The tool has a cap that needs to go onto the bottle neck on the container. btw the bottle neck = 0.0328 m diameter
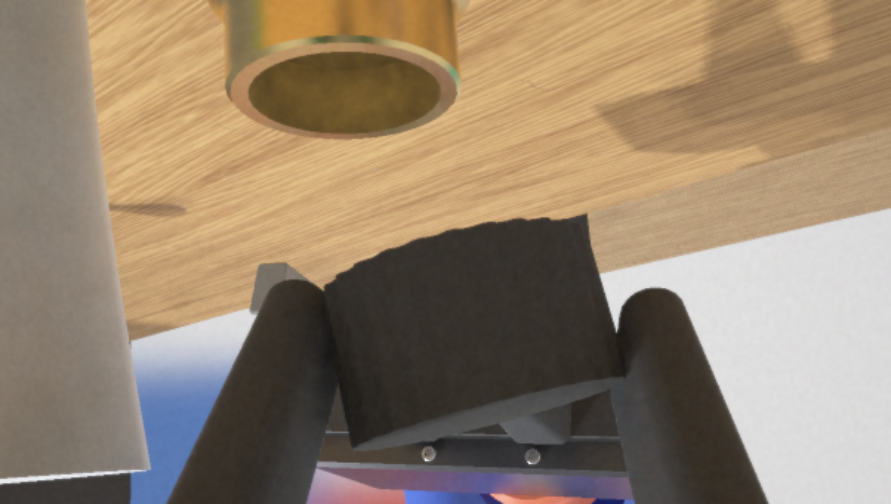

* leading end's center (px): [455, 270]
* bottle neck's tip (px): [346, 97]
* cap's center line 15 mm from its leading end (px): [480, 368]
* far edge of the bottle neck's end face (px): [355, 139]
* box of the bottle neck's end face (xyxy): [230, 42, 456, 139]
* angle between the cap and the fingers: 49 deg
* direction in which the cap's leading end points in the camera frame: [-0.25, -0.94, 0.23]
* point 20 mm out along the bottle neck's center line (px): [353, 232]
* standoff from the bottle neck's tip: 24 mm
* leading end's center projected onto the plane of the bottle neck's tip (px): [443, 114]
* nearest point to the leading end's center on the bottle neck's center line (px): [355, 264]
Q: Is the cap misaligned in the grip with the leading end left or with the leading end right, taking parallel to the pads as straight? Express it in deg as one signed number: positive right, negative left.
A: -15
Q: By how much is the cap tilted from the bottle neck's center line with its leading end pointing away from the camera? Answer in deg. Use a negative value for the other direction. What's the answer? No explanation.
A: 3
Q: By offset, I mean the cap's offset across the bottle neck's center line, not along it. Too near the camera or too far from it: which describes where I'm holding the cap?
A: Too far from it.
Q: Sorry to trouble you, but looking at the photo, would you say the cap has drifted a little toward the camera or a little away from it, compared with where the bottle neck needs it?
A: away
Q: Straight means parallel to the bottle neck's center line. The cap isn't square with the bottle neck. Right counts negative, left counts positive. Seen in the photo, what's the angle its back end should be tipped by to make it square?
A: 9°
